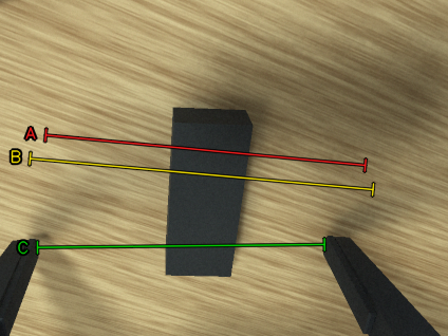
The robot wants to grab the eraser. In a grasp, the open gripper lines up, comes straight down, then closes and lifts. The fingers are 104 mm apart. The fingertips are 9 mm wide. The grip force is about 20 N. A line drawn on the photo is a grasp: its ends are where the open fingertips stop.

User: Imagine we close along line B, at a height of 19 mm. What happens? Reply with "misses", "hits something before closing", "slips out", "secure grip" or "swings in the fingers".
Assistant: misses
